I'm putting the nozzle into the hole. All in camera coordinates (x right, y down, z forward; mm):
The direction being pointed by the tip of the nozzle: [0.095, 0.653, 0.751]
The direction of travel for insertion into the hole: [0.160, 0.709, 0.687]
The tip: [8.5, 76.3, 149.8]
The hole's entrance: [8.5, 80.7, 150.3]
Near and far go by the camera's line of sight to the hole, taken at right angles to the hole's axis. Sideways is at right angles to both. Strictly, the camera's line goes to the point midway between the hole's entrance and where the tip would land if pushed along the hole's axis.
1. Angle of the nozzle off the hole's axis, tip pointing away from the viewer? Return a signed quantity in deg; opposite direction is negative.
6

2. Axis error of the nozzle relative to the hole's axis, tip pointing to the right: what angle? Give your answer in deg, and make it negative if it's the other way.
-2

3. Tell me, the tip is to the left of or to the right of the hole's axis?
Right

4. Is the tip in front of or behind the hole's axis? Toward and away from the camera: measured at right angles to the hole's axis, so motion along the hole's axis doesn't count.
Behind
